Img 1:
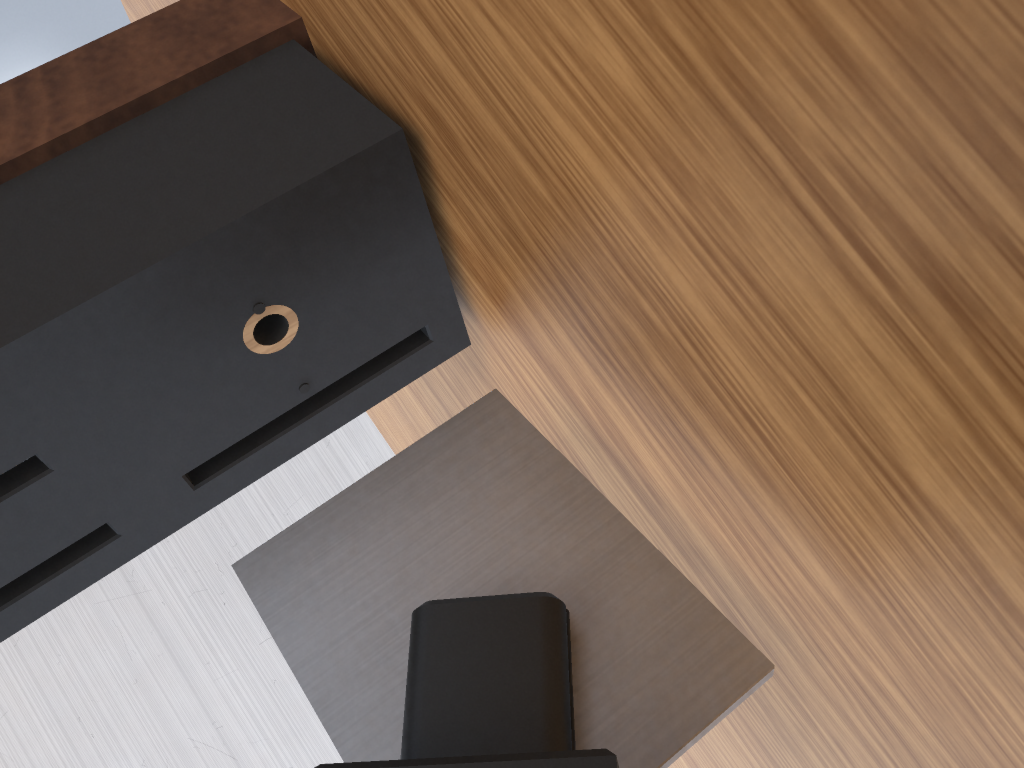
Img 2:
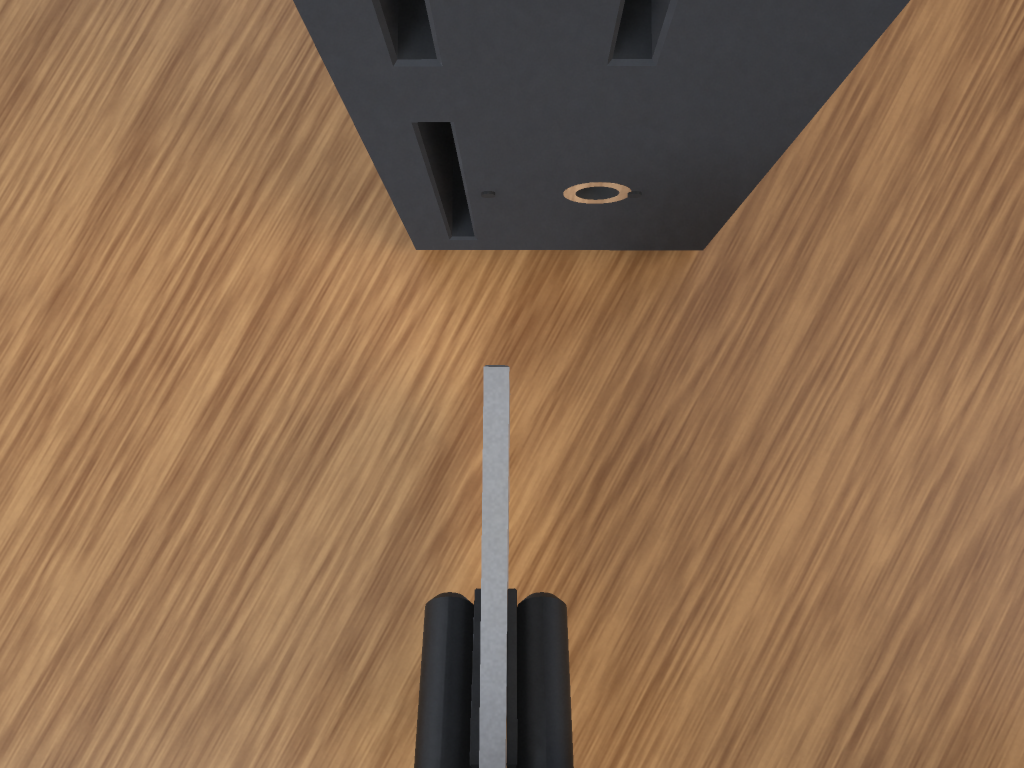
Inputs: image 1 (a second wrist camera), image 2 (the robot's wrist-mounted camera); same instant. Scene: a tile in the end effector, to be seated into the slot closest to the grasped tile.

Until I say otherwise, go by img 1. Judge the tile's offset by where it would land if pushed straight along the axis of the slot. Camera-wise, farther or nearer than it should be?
Nearer
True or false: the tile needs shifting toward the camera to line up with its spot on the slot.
False
